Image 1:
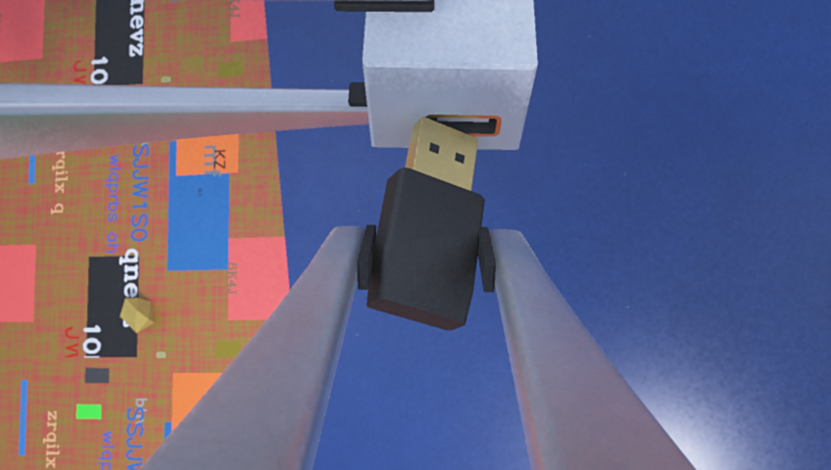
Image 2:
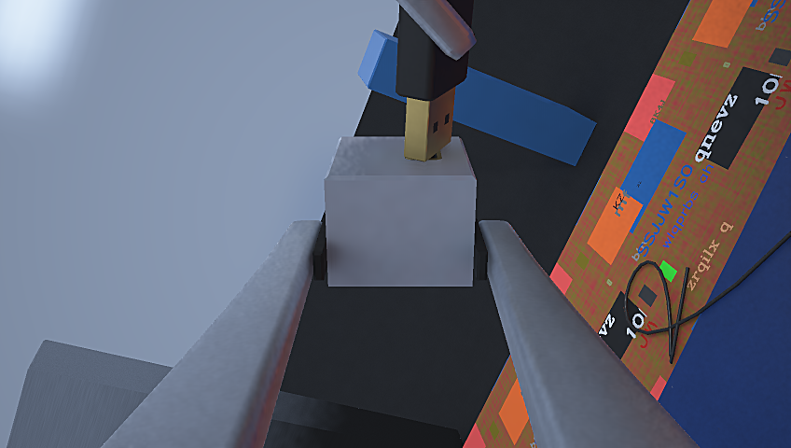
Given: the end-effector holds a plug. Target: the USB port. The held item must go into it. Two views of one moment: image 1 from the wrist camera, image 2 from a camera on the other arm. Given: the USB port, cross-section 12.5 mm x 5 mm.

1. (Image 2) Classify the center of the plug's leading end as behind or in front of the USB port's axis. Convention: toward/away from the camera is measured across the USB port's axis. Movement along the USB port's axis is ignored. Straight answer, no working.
In front
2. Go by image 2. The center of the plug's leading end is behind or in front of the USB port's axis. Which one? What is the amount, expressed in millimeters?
3.1 mm in front
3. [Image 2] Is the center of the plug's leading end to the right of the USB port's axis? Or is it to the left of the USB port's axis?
Right
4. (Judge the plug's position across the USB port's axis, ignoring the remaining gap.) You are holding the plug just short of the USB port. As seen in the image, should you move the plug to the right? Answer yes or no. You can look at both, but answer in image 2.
No
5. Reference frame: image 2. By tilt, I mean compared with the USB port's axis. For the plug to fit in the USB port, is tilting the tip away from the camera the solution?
No
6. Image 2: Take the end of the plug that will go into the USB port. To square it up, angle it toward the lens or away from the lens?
Toward the lens
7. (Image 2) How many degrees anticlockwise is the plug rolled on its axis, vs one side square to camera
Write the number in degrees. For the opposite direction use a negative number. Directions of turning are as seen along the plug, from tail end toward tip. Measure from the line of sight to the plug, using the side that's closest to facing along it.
-23
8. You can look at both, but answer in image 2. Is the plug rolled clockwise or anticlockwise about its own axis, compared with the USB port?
Clockwise
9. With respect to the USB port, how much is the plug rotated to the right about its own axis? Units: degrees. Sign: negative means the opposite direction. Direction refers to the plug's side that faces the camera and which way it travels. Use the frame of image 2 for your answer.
-26
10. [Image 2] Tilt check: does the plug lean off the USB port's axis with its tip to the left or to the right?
Left
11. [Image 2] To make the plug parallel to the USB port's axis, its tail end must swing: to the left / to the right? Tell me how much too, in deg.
3 degrees left
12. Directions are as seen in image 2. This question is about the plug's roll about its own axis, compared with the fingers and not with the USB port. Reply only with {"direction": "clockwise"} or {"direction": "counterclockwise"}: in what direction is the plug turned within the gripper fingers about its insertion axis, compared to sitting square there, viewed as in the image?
{"direction": "clockwise"}
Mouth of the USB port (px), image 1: (462, 125)
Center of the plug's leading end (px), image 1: (445, 132)
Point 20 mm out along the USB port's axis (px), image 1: (463, 219)
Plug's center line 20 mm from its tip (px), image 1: (430, 227)
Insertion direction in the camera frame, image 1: [0.02, -0.89, 0.46]
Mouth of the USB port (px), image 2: (422, 150)
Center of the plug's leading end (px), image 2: (427, 149)
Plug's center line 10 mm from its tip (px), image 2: (431, 97)
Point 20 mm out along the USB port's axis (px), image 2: (423, 42)
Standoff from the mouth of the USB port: 0.9 mm
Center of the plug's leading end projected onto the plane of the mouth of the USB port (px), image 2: (427, 154)
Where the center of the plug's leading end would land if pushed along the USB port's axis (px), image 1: (445, 128)
